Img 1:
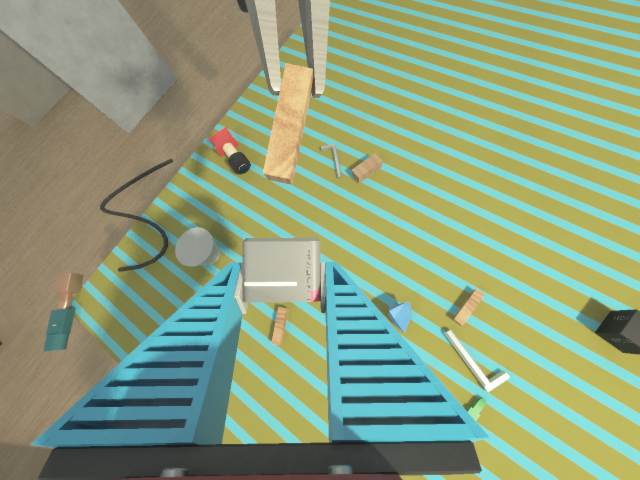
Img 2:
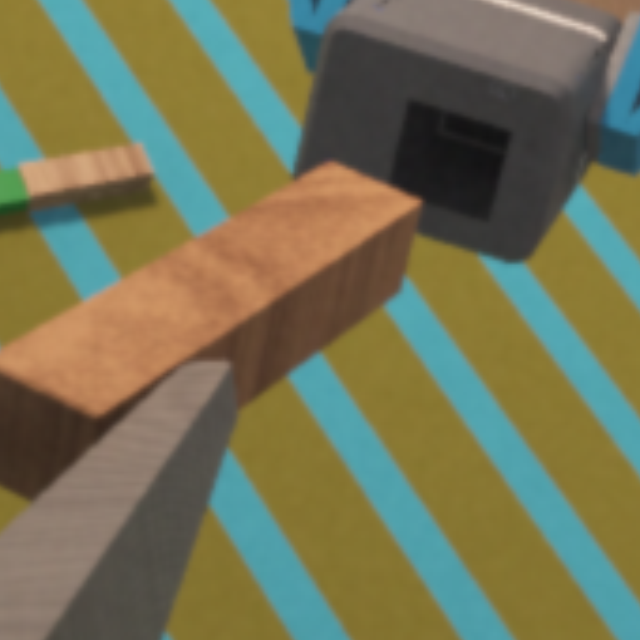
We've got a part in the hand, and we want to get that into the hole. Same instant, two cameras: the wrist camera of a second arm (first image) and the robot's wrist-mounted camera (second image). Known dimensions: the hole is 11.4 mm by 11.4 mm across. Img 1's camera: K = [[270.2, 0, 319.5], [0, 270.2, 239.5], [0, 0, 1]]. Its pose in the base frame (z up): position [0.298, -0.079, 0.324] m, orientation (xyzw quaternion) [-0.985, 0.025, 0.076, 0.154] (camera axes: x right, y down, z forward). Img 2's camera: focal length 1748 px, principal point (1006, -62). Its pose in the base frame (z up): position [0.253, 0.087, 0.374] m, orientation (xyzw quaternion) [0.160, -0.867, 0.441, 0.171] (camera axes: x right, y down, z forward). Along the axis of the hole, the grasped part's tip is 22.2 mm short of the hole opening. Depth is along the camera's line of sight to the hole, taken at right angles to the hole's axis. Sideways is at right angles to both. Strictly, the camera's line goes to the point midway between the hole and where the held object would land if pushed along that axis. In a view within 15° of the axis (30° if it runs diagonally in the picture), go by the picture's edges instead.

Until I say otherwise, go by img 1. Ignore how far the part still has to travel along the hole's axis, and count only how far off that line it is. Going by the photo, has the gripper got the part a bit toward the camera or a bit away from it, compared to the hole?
A bit toward the camera, 3.5 mm.
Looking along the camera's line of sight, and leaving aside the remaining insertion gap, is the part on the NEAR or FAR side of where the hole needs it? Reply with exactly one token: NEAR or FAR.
NEAR
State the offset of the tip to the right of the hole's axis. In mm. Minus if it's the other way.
0.1
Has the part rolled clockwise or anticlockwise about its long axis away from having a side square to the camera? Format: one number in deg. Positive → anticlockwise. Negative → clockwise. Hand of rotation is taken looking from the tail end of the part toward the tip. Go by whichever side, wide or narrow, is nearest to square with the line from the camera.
-10
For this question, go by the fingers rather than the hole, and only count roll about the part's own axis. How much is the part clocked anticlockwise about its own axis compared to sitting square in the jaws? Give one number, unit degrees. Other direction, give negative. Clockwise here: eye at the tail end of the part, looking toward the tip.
-18
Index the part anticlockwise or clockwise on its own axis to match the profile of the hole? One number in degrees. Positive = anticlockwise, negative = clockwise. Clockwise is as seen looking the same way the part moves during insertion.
0
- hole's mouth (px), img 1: (278, 238)
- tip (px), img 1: (278, 179)
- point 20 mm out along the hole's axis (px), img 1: (277, 187)
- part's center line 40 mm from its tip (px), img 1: (299, 77)
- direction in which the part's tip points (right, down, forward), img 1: [-0.20, 0.98, -0.01]
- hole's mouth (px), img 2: (449, 161)
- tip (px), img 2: (367, 225)
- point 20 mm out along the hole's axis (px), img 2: (375, 248)
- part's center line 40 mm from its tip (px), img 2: (43, 436)
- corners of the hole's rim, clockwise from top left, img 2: (408, 98), (512, 131), (488, 222), (386, 190)
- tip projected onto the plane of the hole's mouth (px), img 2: (450, 131)
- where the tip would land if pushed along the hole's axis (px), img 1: (278, 238)
